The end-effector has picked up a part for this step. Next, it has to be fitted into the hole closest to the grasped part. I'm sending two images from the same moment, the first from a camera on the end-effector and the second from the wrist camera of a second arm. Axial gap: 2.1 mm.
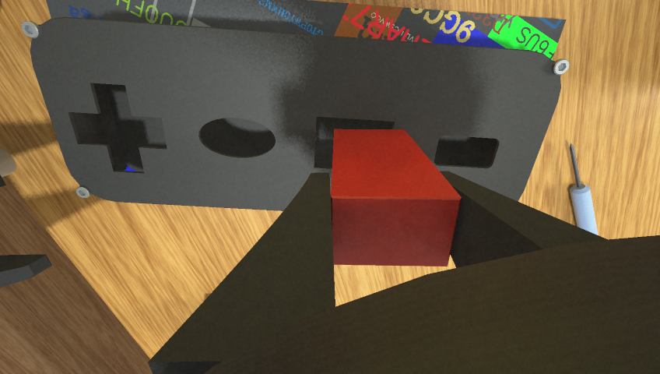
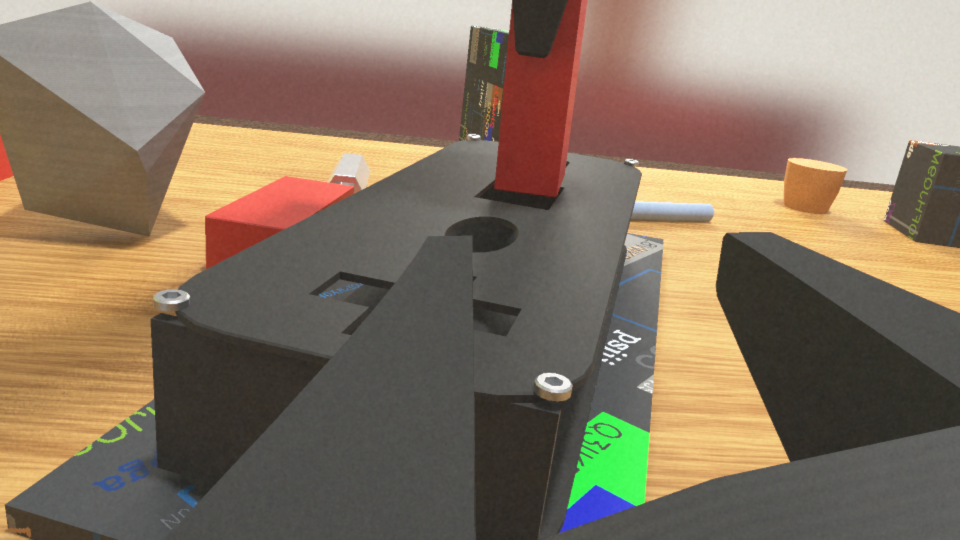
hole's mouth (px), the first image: (353, 145)
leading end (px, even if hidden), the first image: (367, 151)
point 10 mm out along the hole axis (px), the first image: (354, 152)
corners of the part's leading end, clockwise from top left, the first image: (335, 129), (403, 130), (398, 171), (334, 170)
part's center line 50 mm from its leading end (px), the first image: (382, 199)
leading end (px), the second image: (531, 182)
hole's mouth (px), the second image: (521, 192)
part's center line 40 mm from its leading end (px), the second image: (544, 65)
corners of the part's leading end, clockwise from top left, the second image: (509, 169), (563, 176), (555, 197), (495, 189)
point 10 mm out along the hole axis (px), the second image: (525, 163)
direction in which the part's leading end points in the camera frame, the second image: [-0.08, 0.93, 0.36]
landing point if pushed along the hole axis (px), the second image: (530, 188)
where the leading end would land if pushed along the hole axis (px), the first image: (367, 149)
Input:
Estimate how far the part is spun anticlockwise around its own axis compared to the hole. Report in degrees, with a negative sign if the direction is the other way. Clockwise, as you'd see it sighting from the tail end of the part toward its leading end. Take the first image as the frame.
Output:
+4
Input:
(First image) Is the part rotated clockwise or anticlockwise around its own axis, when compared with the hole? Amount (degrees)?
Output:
anticlockwise, 4 degrees
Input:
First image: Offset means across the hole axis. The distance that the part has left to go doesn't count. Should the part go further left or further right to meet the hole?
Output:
left
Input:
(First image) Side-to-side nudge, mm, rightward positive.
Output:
-5.9 mm
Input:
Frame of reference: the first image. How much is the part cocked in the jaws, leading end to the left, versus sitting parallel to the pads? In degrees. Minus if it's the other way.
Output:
-2
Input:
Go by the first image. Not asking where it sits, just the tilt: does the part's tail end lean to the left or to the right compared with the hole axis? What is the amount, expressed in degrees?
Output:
left, 1 degree
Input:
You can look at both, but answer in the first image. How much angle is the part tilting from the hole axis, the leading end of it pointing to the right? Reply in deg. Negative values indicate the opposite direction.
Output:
+1
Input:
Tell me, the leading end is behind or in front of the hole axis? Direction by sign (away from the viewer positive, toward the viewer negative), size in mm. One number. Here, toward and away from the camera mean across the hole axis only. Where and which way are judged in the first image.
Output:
+4.1
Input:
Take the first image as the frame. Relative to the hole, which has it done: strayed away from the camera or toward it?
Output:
away
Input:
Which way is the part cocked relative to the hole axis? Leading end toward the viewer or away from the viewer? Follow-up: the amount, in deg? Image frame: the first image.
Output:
away, 2 degrees
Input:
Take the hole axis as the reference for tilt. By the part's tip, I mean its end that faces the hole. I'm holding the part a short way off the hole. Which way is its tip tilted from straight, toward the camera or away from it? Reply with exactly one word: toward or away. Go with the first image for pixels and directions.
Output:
away
